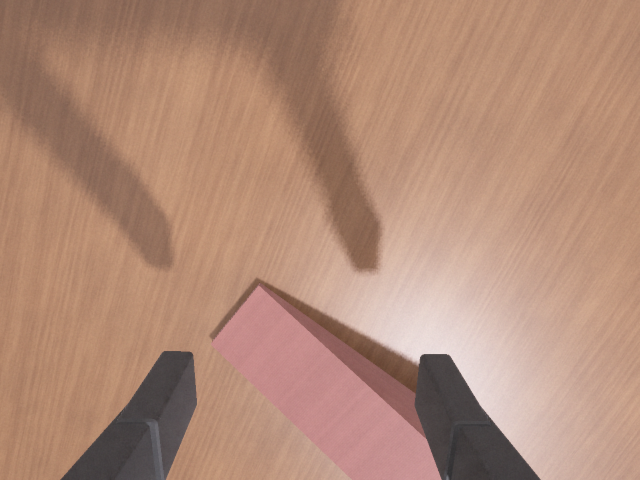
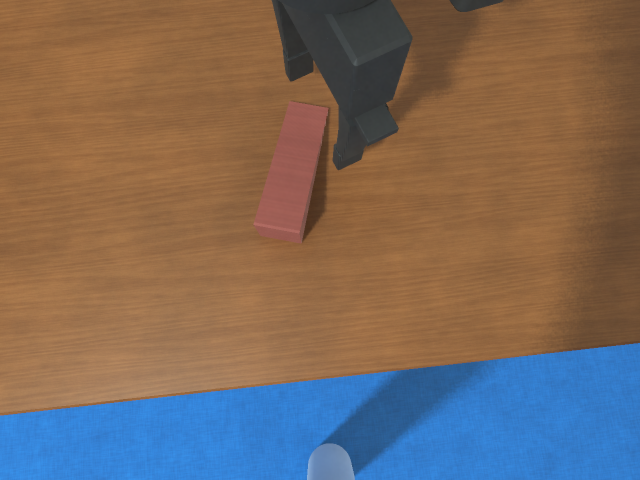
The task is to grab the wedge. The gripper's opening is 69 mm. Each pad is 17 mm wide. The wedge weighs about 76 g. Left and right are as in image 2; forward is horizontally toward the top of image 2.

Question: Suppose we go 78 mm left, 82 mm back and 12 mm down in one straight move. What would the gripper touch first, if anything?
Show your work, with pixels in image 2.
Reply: Path of the gripper's tip: (322, 114) to (216, 226)
Height above the table: 40 mm to 28 mm
After 45 mm, a finger hits the wedge at (296, 214).
Answer: The wedge
